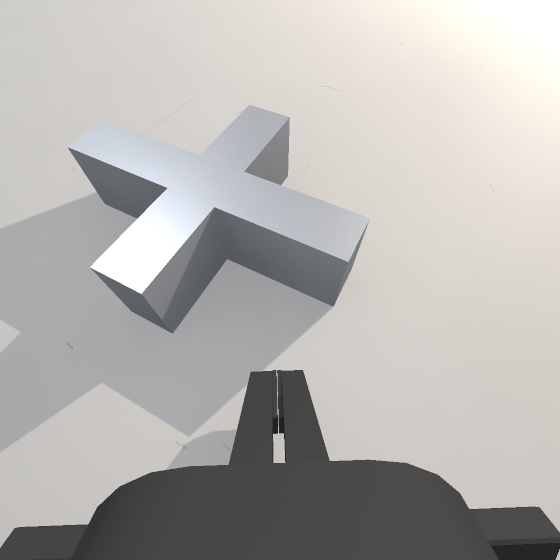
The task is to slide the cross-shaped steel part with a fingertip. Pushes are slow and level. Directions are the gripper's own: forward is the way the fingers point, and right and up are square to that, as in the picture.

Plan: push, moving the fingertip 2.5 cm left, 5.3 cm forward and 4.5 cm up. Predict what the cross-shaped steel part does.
It slides along with almost no turn.
